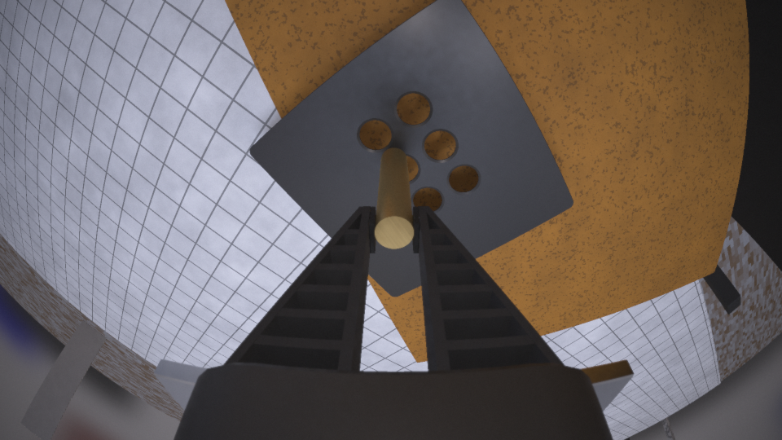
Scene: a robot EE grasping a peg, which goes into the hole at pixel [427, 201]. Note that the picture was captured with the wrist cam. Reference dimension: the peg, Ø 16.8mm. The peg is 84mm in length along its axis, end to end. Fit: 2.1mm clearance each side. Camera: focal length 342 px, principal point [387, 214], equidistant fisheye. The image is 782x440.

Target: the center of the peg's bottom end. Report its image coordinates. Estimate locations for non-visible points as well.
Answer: [394, 160]

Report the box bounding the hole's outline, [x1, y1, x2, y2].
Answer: [413, 188, 442, 213]

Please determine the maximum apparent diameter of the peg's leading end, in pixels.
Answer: 26 px

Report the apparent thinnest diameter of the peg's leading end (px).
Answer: 24 px

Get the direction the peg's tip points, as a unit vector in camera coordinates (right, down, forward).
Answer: [0.02, -0.51, 0.86]

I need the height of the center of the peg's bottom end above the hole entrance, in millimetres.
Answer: 8 mm

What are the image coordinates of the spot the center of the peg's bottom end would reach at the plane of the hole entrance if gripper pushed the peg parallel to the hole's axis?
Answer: [394, 155]

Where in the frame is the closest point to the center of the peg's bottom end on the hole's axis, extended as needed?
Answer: [428, 207]

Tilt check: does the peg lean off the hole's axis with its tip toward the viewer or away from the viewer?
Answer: away

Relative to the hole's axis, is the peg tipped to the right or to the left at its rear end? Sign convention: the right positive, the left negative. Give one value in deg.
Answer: 3

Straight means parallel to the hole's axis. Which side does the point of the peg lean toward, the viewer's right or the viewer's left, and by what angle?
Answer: The viewer's left, 3°

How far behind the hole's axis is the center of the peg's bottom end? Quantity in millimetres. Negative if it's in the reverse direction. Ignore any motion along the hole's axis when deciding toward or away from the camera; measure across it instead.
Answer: -36

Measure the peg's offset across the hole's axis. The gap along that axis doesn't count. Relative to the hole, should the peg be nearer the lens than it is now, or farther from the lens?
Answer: Farther
